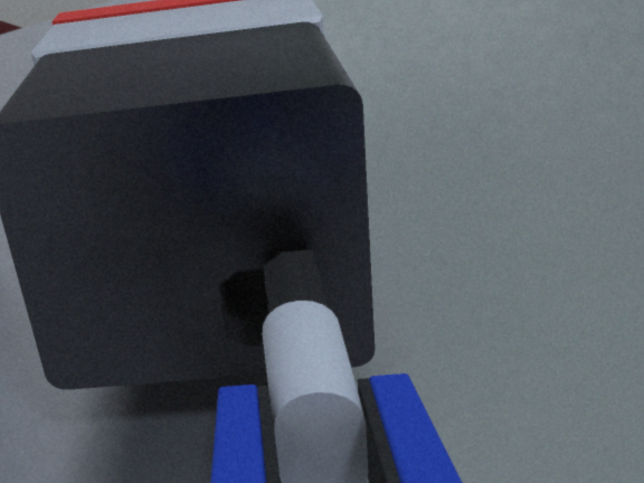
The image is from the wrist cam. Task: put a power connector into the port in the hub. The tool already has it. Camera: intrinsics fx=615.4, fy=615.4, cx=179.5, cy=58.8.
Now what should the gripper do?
Shift the power connector 8 mm left and 4 mm away from the camera. Then slide it straight in.
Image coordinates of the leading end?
(290, 289)
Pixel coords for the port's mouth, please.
(248, 308)
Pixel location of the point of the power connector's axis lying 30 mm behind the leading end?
(320, 443)
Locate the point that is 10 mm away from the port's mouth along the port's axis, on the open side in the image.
(252, 350)
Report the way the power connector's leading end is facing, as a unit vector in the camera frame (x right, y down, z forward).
[0.04, -0.33, 0.94]
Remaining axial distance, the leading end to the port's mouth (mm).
1 mm
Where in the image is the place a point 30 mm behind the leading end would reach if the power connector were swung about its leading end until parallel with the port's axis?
(320, 443)
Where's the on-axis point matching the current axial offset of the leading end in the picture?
(249, 313)
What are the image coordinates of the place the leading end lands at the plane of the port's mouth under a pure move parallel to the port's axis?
(289, 284)
